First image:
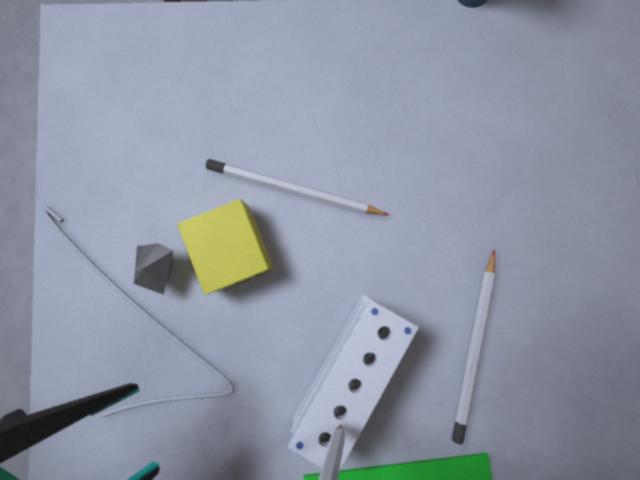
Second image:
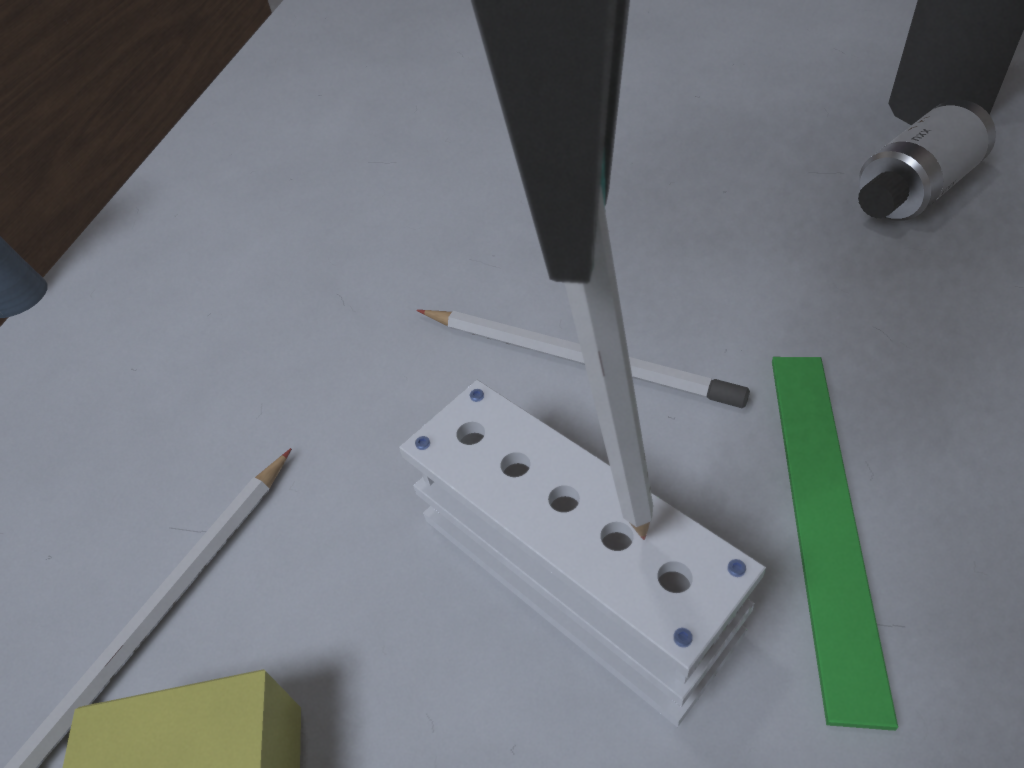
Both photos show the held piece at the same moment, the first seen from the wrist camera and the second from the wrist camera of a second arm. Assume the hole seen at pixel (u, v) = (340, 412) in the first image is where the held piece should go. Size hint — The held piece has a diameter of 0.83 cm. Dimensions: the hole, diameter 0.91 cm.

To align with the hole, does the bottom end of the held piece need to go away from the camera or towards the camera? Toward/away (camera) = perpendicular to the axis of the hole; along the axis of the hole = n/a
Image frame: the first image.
towards
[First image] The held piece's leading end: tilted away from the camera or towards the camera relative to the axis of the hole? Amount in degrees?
6 degrees away
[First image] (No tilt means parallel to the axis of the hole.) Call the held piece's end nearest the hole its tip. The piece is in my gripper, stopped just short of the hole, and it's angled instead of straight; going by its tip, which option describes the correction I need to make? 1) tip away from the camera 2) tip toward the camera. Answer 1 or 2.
2
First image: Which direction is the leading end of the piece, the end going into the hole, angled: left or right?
right
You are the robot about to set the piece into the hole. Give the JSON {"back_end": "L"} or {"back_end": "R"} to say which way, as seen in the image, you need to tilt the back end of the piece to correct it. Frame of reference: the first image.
{"back_end": "R"}
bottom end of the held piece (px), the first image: [341, 424]
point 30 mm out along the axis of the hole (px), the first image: [343, 434]
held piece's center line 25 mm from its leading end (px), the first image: [337, 439]
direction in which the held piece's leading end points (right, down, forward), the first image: [0.13, 0.15, 0.98]
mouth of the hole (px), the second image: [616, 536]
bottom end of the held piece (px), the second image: [643, 538]
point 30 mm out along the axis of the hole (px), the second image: [616, 475]
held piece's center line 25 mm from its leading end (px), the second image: [635, 500]
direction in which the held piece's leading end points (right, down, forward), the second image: [0.22, 0.54, 0.81]
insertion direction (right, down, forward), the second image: [0.10, 0.65, 0.75]
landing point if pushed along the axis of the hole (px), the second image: [643, 539]
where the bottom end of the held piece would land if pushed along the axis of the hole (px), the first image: [340, 424]
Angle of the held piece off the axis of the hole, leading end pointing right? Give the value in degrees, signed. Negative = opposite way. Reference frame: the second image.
6
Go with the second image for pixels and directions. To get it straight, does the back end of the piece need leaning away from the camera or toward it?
Away from the camera
